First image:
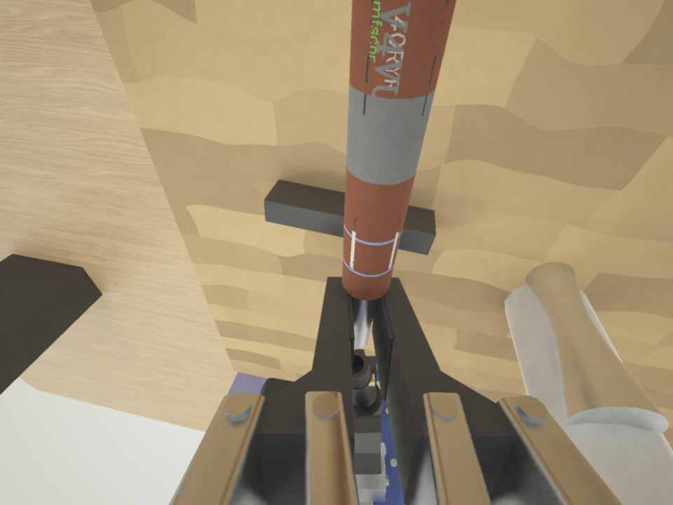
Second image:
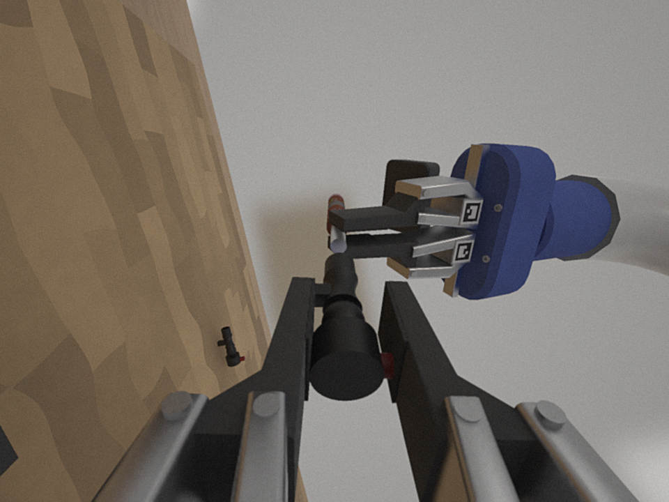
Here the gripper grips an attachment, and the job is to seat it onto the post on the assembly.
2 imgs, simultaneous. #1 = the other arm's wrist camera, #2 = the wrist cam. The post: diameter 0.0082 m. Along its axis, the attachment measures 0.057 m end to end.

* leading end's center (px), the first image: x=354, y=363
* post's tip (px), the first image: x=358, y=338
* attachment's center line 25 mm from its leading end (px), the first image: x=360, y=384
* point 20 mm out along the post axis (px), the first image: x=355, y=359
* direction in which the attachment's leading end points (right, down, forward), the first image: [-0.15, -0.68, -0.72]
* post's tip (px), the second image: x=338, y=246
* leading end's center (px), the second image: x=339, y=265
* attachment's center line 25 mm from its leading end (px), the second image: x=342, y=302
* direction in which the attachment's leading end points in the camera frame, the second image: [-0.03, -0.49, 0.87]
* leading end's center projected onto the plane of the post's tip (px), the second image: x=338, y=246
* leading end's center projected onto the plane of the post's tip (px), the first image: x=358, y=338
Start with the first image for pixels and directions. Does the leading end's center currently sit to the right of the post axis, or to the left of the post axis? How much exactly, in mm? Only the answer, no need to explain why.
0.0 mm
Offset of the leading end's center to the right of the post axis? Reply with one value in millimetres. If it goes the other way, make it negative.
0.0
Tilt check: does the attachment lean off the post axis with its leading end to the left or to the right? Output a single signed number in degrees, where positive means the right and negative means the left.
-10
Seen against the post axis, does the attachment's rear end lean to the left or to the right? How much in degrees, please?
10° right
